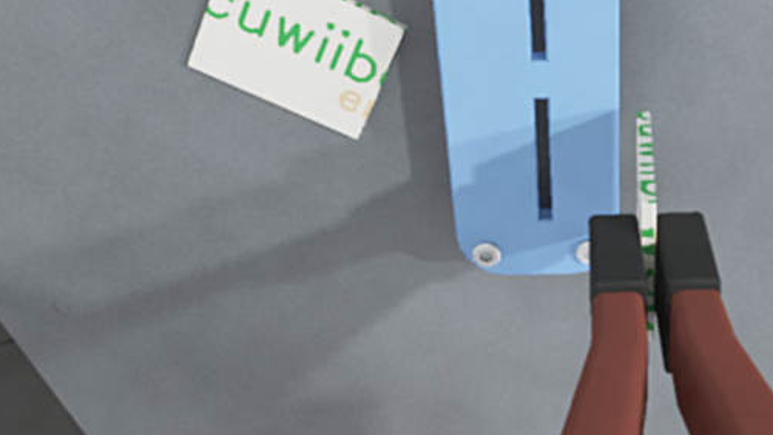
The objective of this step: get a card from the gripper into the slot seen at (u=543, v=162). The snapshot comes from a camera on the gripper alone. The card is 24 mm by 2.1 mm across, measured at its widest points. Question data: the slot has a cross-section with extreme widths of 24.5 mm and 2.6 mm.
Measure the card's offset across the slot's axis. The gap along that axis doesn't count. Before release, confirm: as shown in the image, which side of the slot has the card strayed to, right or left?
Right

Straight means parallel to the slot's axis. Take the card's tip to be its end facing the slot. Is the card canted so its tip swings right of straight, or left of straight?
Right

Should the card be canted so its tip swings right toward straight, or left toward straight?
Left

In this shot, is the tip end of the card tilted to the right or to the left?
It's tilted to the right.
